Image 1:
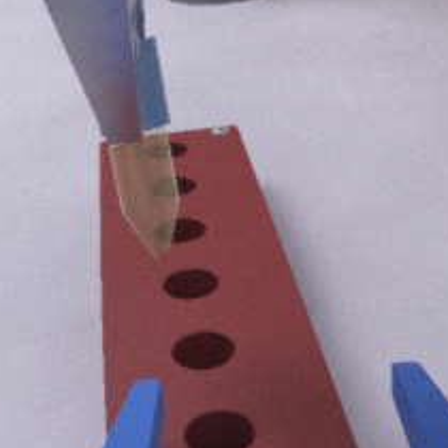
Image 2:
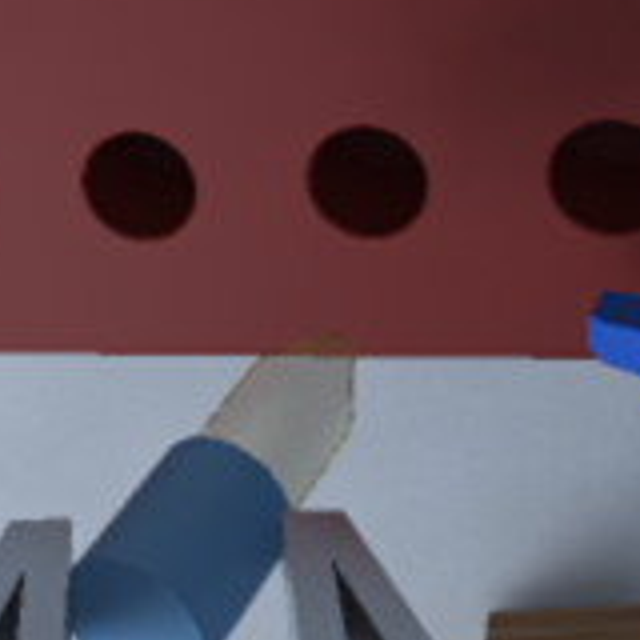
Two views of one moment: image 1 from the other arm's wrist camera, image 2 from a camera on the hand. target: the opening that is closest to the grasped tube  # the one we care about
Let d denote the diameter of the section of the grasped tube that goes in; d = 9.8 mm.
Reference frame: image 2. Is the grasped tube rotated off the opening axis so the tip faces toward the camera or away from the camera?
toward
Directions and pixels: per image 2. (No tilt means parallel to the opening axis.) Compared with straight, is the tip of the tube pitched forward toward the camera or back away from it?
The tip is pitched forward toward the camera.
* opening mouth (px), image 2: (367, 183)
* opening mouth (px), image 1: (203, 349)
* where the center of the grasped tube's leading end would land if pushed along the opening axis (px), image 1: (173, 353)
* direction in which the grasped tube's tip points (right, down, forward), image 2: [0.49, -0.34, 0.80]
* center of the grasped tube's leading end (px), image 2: (342, 343)
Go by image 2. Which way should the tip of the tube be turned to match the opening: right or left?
Left
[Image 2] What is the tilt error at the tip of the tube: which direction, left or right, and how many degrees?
Right, 14°
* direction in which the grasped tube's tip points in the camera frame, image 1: [0.14, 0.89, 0.43]
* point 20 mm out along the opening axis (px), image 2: (336, 281)
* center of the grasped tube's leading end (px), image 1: (161, 256)
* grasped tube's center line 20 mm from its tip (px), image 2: (238, 484)
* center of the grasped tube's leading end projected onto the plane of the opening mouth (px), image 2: (373, 235)
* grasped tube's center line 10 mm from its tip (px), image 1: (149, 200)
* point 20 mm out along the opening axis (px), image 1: (193, 256)
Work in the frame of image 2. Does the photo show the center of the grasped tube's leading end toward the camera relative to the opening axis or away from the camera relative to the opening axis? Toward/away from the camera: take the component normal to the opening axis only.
away
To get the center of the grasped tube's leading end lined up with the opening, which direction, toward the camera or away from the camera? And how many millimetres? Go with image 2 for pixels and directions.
5.2 mm toward
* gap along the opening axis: 20.8 mm
